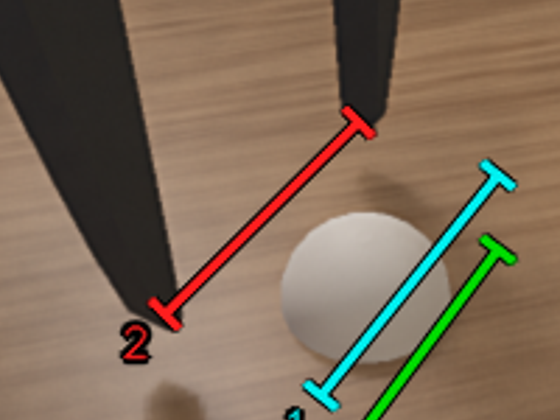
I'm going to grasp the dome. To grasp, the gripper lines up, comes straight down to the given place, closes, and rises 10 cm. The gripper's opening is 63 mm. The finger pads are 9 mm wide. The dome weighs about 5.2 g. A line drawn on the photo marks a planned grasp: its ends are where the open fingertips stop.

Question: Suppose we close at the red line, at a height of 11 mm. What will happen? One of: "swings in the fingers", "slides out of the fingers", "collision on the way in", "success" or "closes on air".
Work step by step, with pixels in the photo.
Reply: Open fingertips: (165, 314) and (358, 122)
Way in: clear.
Between the pads: nothing. They close 6 mm to the side of it.
Answer: closes on air
